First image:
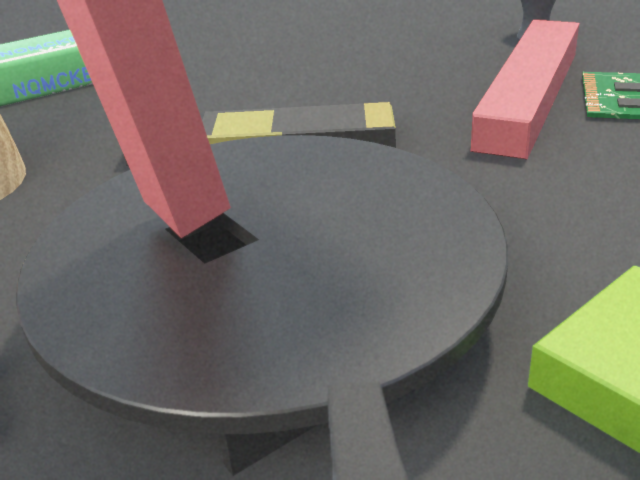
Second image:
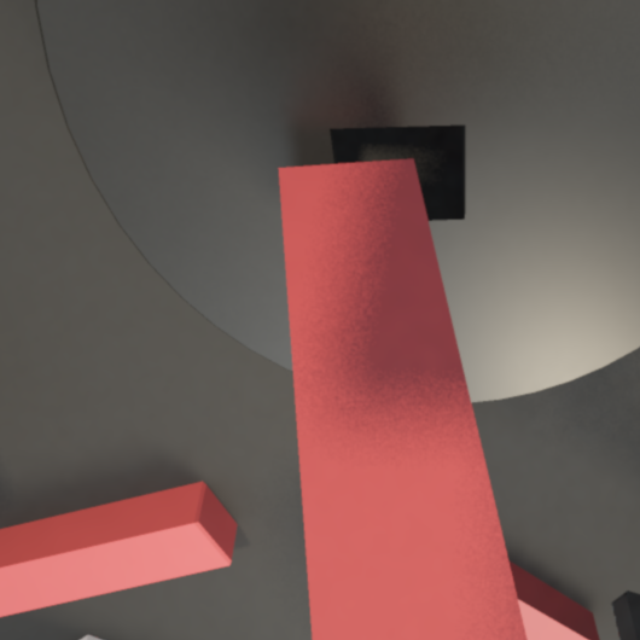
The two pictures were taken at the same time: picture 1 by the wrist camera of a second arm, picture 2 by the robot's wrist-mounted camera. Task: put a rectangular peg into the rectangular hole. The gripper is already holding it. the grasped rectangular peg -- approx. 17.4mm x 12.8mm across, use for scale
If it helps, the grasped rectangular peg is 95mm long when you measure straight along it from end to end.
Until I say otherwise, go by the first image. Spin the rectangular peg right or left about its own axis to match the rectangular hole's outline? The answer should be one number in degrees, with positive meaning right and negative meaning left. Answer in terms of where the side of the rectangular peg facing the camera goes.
1
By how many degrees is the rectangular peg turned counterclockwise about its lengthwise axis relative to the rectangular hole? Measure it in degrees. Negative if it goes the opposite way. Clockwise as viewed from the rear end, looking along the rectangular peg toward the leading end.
-1
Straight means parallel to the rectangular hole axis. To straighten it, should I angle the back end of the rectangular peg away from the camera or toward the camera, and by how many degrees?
Away from the camera, 9 degrees
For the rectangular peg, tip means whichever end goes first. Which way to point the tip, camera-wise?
Toward the camera.
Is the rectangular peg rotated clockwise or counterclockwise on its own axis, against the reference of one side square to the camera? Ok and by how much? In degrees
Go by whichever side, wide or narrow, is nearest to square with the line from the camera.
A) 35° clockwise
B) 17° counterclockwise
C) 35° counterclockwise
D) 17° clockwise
B
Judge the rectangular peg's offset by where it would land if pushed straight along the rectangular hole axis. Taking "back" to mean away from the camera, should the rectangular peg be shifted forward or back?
forward
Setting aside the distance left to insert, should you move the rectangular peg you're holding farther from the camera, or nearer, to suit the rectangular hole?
Nearer
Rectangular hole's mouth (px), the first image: [211, 234]
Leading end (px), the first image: [187, 206]
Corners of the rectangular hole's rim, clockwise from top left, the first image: [164, 228], [216, 207], [259, 239], [204, 263]
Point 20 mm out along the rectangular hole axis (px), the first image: [197, 152]
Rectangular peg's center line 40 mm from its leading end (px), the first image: [126, 48]
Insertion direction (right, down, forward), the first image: [0.06, 0.83, 0.55]
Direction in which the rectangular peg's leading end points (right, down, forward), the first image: [0.16, 0.71, 0.69]
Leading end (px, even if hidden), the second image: [351, 201]
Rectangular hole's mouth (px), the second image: [401, 176]
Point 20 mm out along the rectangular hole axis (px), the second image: [407, 248]
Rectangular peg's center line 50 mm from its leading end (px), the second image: [399, 519]
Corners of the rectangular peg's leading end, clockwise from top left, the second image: [284, 169], [408, 160], [410, 230], [298, 240]
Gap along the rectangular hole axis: 4.5 mm
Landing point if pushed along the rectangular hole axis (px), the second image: [351, 187]
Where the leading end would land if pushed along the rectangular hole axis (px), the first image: [190, 223]
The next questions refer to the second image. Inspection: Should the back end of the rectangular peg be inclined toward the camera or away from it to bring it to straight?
The back end should be inclined 11° toward the camera.
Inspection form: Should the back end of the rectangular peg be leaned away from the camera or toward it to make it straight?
The back end should be leaned 11° toward the camera.
